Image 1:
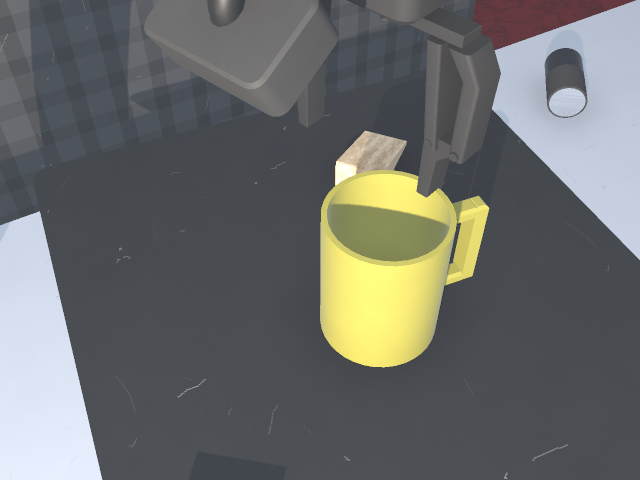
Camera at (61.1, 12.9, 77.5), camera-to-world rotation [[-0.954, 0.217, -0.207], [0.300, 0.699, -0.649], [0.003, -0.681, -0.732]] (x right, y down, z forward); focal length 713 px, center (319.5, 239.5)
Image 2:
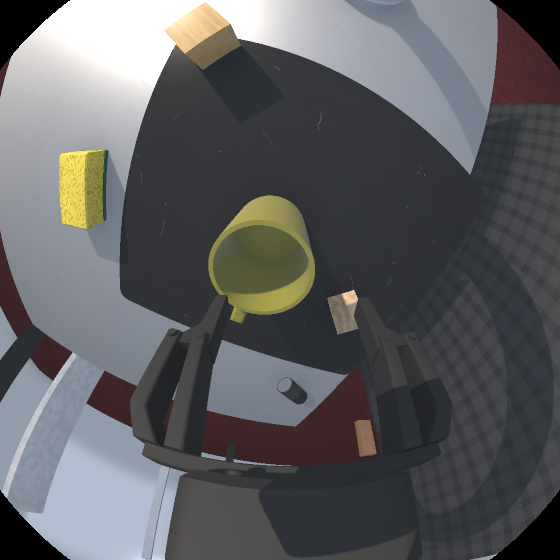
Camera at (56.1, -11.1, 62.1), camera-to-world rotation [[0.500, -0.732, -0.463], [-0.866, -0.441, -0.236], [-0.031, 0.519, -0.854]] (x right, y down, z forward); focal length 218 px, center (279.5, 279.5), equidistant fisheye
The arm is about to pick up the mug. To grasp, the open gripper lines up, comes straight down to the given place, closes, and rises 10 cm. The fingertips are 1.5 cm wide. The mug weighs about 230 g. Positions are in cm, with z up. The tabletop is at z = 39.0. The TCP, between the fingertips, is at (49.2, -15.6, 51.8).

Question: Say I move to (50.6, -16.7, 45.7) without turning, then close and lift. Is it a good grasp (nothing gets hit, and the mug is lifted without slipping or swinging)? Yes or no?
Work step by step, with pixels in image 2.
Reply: Open fingertips: (264, 254) and (356, 257)
Their height above the table: 6.7 cm
Way in: clear.
The fingers overlap it by 3.1 cm from their tips.
Width at the pads: 0.3 cm
Once gripped, the pads press on it head-on.
Weight: about 230 g
Center of mass: (264, 249), 4.0 cm horizontally from the middle of where it's gripped
The pads can hold that.
Answer: Yes

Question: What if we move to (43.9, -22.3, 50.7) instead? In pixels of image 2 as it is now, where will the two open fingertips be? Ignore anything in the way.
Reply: (280, 368) and (365, 366)

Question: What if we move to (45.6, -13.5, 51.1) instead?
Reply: (188, 319) and (296, 325)

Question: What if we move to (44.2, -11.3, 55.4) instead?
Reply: (135, 359) and (251, 376)

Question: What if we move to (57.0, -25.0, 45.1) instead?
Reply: (382, 240) and (447, 247)

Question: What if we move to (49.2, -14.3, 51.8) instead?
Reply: (210, 296) and (340, 299)

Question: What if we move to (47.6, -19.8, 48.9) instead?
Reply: (277, 317) and (370, 318)

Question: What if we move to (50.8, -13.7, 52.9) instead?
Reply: (202, 282) and (354, 285)

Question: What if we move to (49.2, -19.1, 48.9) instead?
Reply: (279, 301) and (378, 302)
